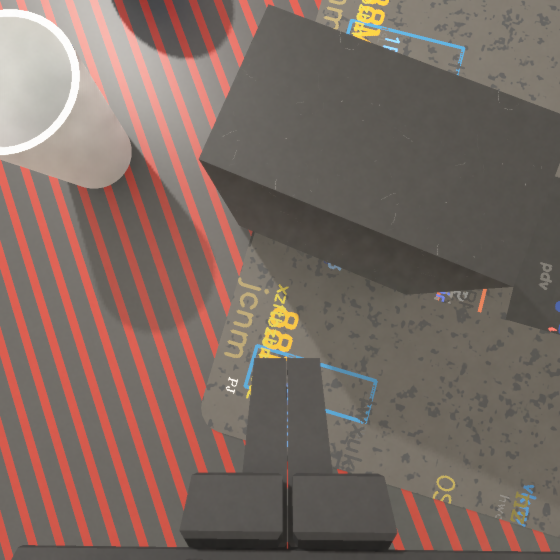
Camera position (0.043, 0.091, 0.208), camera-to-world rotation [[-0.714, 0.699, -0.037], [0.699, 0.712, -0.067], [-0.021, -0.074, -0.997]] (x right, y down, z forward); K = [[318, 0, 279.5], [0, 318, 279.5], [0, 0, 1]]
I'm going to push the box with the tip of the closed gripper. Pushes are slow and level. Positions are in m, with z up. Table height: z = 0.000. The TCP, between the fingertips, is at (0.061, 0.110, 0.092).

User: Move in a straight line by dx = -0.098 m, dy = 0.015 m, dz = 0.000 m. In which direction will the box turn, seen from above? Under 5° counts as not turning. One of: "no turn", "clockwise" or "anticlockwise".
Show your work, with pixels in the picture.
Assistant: The push goes from (286, 376) to (505, 216).
In the picture, it goes mostly right.
The center of mass is at (355, 188). Projected to the push's height, it's at (381, 147).
The push's line passes below the center of mass.
Pushing right, below the center of mass, turns it counterclockwise.
Answer: anticlockwise

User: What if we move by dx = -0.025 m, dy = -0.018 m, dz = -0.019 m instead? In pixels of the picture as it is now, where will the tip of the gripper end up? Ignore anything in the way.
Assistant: (299, 292)
